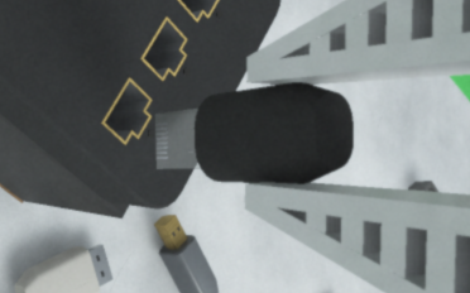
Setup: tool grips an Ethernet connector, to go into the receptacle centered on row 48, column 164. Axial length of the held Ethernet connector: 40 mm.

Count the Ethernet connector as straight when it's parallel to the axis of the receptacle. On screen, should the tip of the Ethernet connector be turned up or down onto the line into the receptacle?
up

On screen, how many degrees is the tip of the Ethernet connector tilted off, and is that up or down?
2°, down

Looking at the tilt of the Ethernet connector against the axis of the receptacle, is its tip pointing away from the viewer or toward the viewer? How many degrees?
1° away

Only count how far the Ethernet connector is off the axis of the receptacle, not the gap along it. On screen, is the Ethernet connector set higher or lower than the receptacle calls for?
lower

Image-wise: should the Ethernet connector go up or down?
Up

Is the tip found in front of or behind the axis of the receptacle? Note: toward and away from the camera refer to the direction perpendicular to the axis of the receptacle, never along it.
In front

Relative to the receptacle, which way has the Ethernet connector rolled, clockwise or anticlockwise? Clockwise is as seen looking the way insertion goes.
Anticlockwise

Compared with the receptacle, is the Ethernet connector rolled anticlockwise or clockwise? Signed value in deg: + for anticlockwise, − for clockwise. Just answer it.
36

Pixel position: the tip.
(167, 141)

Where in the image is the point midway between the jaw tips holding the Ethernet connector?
(269, 133)

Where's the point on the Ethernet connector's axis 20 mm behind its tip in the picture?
(238, 136)

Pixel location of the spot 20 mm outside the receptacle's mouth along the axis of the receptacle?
(226, 35)

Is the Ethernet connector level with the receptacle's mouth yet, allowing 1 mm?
No

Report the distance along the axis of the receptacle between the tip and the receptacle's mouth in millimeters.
14 mm

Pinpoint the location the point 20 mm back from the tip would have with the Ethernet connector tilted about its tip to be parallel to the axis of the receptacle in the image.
(239, 140)

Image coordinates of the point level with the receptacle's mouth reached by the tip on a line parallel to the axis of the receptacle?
(127, 141)
